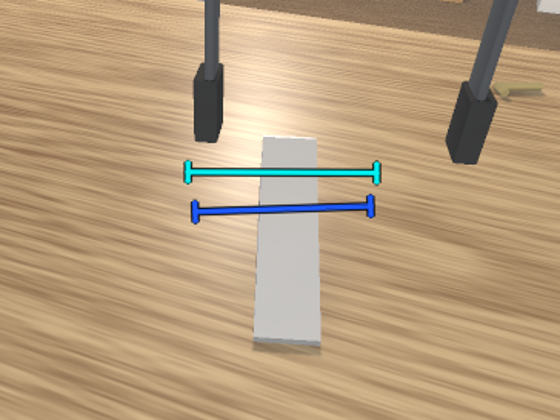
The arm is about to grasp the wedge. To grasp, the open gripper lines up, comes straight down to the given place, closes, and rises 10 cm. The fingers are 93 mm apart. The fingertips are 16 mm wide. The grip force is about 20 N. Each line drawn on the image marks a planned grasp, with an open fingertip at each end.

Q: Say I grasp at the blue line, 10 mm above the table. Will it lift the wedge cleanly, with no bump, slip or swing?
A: Yes
